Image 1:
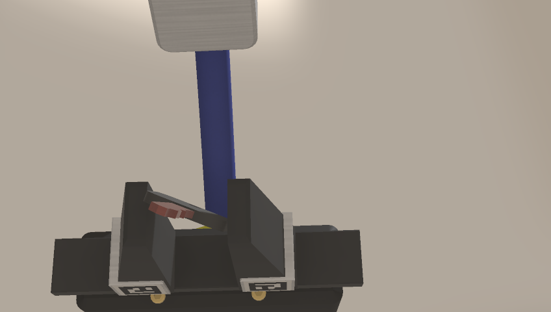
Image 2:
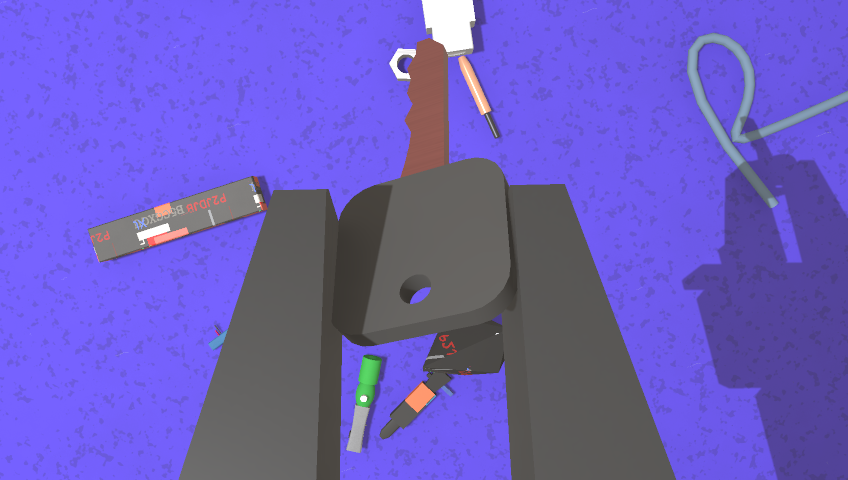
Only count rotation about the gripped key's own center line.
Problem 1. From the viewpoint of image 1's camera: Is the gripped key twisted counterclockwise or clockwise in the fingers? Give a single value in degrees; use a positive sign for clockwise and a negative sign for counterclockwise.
23
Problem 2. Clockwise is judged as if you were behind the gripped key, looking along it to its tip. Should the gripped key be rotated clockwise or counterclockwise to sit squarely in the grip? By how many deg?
Clockwise, 23 degrees
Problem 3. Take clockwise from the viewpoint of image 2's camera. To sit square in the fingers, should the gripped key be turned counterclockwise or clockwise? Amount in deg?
Clockwise, 23 degrees
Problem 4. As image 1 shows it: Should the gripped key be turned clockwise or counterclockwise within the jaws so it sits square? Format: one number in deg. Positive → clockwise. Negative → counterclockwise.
-23
